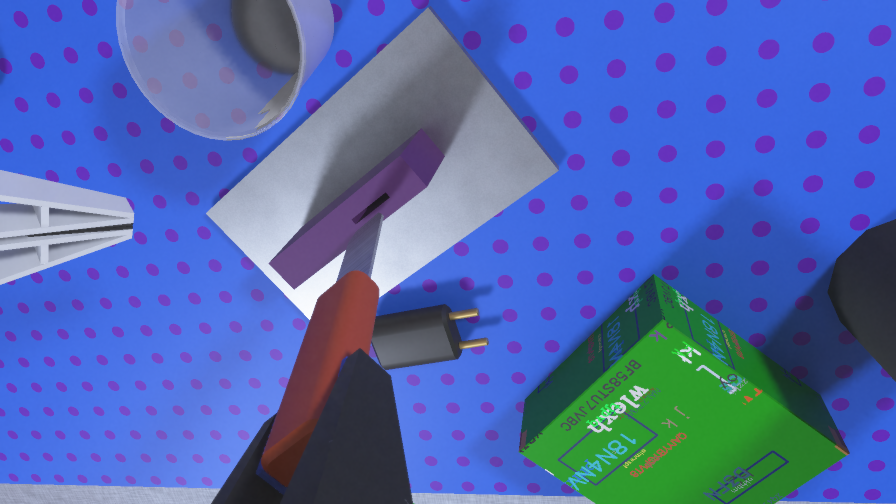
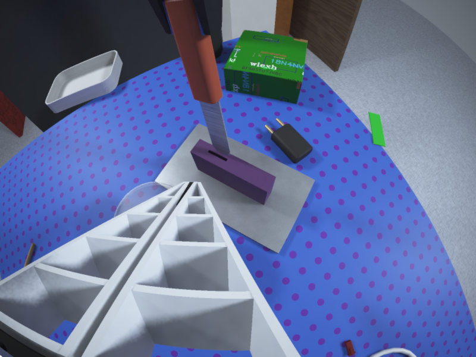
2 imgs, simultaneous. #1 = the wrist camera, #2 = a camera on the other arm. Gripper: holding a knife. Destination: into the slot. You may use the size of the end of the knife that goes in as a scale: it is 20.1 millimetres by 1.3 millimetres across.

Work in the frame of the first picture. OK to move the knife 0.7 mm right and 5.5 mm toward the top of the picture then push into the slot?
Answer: No. Tilt the knife's rear end 11° left, pivoting on its leading end. Then make that move, and guide it straight in.
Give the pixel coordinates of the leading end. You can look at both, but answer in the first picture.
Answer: [367, 222]
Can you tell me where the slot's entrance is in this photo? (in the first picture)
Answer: [370, 208]
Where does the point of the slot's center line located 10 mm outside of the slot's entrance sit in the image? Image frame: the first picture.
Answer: [363, 217]
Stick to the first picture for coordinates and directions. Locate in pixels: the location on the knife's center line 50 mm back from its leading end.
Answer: [354, 273]
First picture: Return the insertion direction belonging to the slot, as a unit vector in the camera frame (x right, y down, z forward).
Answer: [0.19, -0.43, 0.88]
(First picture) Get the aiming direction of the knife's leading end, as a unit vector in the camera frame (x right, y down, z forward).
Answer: [0.00, -0.42, 0.91]
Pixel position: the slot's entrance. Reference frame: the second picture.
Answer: [217, 155]
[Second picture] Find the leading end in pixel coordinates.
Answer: [222, 153]
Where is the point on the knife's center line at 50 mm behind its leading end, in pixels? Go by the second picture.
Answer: [212, 115]
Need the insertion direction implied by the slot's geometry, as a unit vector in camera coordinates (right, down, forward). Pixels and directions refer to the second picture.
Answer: [0.03, 0.39, 0.92]
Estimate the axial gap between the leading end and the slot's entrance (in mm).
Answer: 2.7 mm
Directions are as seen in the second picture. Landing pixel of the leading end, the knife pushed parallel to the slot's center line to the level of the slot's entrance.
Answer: [223, 154]
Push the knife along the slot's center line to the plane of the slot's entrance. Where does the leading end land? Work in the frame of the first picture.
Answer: [369, 219]
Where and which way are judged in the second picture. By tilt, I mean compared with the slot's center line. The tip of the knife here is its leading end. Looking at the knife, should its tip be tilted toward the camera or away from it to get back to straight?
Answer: away
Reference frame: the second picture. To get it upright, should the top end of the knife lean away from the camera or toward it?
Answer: toward
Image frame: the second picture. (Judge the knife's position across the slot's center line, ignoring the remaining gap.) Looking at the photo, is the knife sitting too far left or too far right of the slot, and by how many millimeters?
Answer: Too far right, 5.6 mm
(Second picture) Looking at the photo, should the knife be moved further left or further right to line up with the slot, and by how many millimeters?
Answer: Further left, 5.6 mm
